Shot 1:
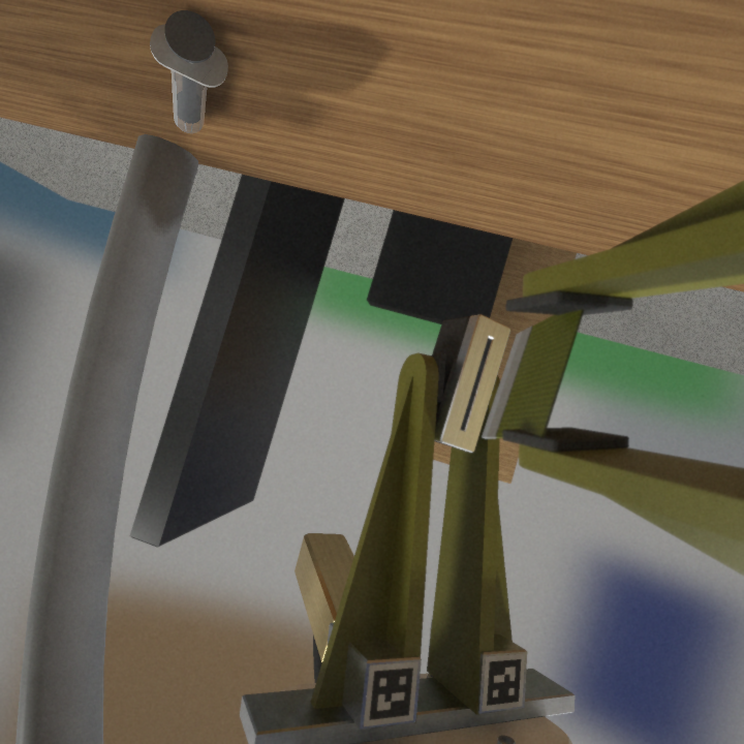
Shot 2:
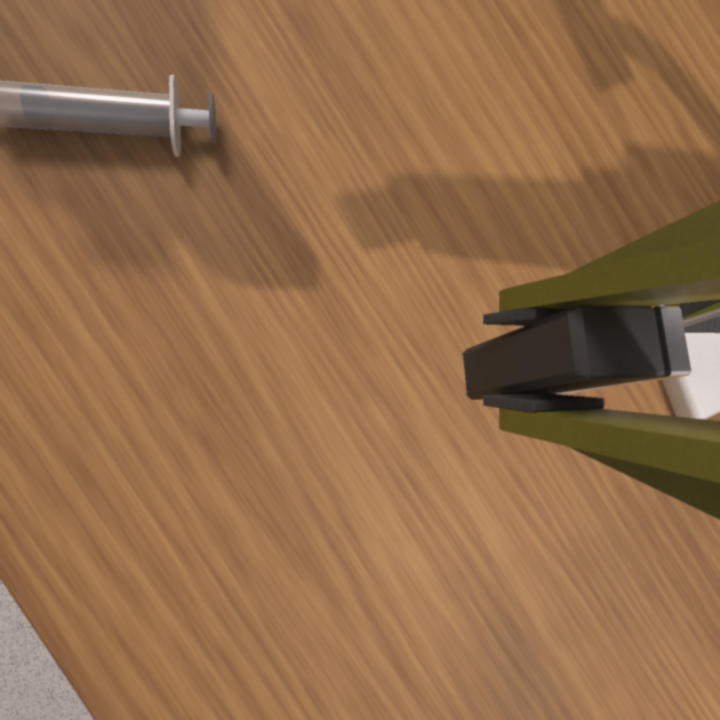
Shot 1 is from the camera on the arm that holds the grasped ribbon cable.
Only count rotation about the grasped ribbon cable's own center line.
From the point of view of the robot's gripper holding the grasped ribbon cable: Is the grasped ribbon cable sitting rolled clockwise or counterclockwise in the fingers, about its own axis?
Clockwise
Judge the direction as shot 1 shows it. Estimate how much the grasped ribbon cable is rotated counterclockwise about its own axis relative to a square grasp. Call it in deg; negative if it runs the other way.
-21
